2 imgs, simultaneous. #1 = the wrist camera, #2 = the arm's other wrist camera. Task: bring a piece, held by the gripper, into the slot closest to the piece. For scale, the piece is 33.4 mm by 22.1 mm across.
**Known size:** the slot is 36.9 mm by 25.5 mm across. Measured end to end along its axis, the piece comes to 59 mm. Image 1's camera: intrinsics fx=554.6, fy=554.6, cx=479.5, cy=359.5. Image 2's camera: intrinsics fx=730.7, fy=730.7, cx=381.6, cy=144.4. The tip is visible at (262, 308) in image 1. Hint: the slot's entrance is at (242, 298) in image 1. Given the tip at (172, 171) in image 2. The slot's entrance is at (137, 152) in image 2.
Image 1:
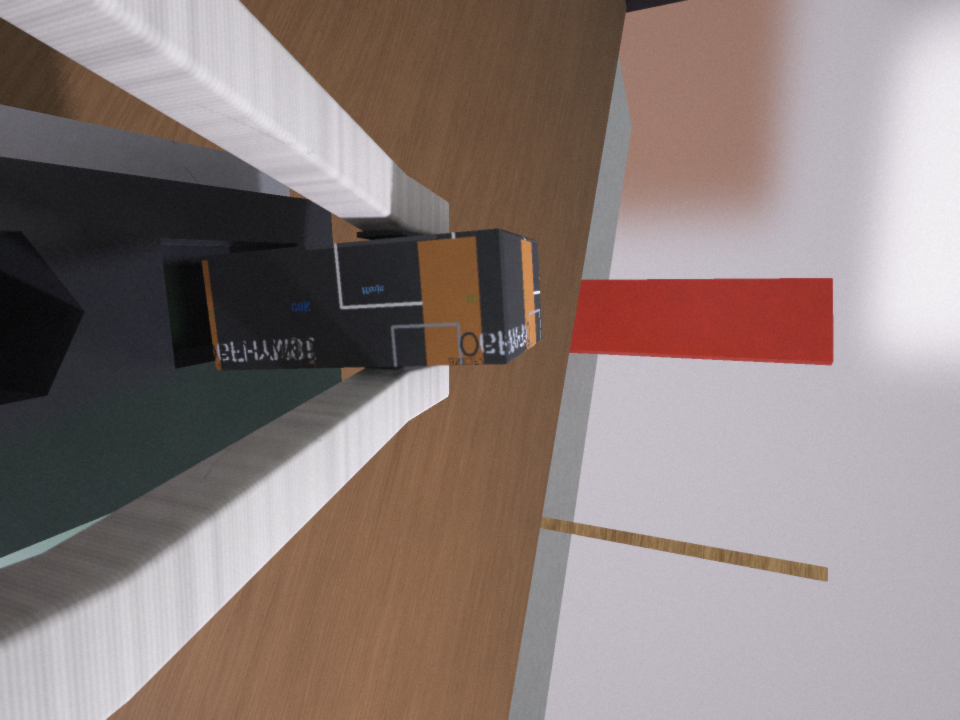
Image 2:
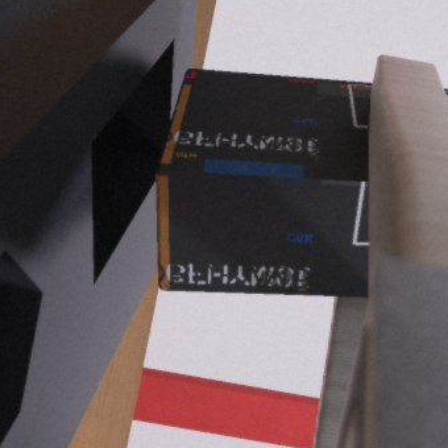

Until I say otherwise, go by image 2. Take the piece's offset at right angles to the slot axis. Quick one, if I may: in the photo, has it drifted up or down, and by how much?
Down, 2 mm

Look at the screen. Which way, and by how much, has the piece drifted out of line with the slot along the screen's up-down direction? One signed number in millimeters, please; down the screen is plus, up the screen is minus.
+2 mm
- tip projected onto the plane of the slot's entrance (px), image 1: (242, 308)
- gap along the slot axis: 6 mm

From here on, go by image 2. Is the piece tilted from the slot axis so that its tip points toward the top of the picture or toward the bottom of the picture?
down

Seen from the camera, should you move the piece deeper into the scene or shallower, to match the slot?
Shallower
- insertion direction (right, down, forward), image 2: [-0.98, -0.19, -0.05]
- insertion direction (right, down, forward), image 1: [-0.91, -0.05, 0.42]
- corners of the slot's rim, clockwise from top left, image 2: (174, 38), (168, 158), (93, 285), (91, 143)

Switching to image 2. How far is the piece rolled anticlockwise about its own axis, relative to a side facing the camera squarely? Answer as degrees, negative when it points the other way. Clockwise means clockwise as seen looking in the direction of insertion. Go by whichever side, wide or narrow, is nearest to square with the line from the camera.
+33.3

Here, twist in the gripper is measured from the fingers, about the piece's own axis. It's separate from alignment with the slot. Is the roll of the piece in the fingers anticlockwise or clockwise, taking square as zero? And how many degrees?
2.9° anticlockwise
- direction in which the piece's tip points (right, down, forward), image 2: [-0.99, -0.07, -0.16]

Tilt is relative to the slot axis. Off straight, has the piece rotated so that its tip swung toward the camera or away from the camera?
Toward the camera
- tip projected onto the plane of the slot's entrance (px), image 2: (136, 164)
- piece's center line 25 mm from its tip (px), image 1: (364, 302)
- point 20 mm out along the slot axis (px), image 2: (257, 175)

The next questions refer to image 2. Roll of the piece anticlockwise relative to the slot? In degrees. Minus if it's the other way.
-0.9
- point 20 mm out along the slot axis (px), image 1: (312, 299)

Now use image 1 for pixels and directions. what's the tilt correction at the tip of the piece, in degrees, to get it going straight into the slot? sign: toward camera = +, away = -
-8.8°

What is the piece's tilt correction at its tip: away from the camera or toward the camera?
The tip needs 8.8° away from the camera.
